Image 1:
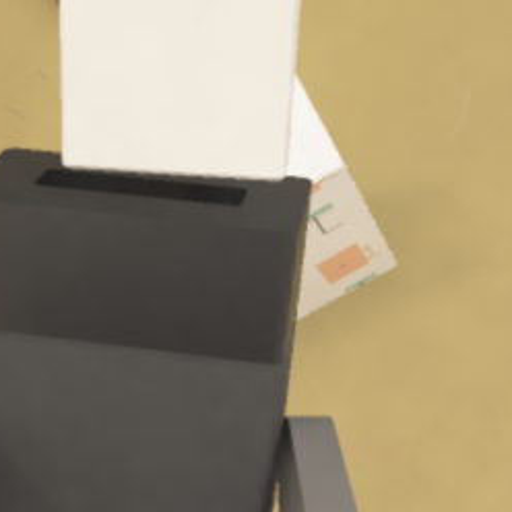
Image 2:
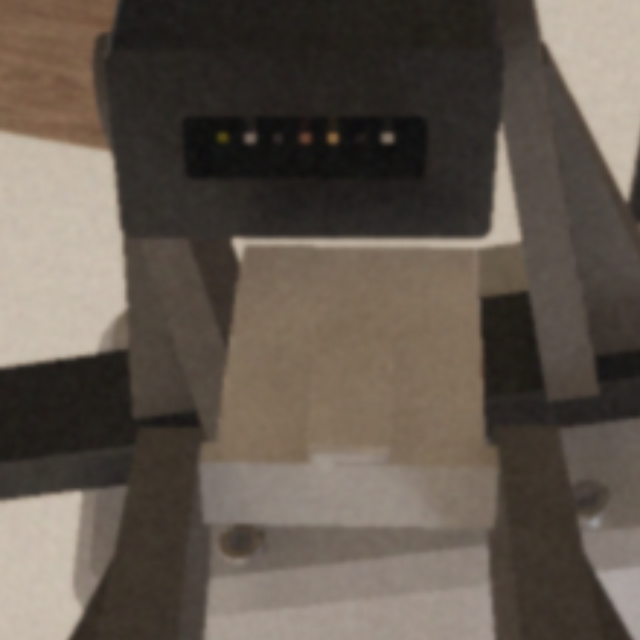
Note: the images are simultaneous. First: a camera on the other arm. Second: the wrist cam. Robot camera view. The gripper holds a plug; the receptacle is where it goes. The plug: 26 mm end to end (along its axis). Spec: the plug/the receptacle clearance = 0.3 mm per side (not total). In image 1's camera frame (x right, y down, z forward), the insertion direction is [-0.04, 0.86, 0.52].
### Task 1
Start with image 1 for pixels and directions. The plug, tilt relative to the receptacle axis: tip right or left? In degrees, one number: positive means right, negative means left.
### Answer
2
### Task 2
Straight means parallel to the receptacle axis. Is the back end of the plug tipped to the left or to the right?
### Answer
left
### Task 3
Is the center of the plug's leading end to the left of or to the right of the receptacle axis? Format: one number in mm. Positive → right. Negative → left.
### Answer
2.7
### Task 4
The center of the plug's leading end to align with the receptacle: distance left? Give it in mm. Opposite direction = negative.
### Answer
2.7
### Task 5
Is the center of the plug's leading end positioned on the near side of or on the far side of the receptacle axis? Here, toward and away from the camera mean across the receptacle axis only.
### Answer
near side
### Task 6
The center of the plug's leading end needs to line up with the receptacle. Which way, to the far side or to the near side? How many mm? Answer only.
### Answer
8.1 mm to the far side
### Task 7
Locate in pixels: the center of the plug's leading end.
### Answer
(175, 166)
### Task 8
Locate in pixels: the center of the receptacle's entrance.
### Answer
(141, 186)
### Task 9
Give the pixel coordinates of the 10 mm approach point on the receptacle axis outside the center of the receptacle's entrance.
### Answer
(147, 63)
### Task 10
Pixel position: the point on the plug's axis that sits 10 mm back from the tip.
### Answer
(179, 30)
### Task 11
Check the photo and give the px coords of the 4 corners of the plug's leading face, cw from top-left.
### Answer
(74, 152), (288, 165), (283, 182), (61, 168)
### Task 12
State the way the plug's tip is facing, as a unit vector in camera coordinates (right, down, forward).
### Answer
[-0.01, 0.86, 0.51]
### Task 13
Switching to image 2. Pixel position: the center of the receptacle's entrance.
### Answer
(305, 148)
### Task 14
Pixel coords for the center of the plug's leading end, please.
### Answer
(359, 269)
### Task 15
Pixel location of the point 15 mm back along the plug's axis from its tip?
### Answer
(353, 393)
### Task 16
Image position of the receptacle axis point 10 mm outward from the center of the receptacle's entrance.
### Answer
(302, 222)
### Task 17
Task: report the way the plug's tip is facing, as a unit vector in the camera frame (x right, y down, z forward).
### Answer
[0.04, -0.67, 0.74]
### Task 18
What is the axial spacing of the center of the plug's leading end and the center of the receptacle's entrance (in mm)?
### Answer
4.2
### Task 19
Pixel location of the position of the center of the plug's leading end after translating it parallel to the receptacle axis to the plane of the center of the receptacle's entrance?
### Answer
(359, 238)
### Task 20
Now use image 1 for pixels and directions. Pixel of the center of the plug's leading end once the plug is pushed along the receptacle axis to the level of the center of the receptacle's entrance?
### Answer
(172, 219)
